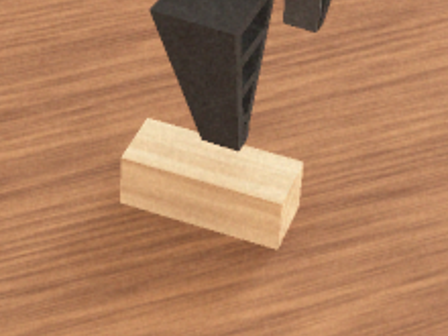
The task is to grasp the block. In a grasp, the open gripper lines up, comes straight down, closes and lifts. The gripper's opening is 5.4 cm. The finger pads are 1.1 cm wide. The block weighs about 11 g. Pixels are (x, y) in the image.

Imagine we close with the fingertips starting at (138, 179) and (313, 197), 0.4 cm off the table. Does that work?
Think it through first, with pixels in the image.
Way in: a finger hits the block at (130, 156).
Answer: No
